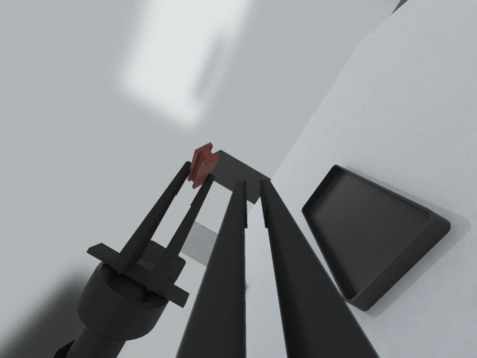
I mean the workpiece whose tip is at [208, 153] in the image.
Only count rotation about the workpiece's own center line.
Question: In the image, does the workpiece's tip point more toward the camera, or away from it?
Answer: Toward
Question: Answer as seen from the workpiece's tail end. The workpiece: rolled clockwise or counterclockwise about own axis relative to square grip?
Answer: Counterclockwise
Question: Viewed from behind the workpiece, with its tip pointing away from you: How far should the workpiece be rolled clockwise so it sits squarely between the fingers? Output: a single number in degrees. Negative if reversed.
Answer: 26.5
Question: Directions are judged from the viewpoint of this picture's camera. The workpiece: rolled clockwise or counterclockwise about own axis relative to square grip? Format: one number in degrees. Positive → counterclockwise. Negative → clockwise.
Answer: -26.5
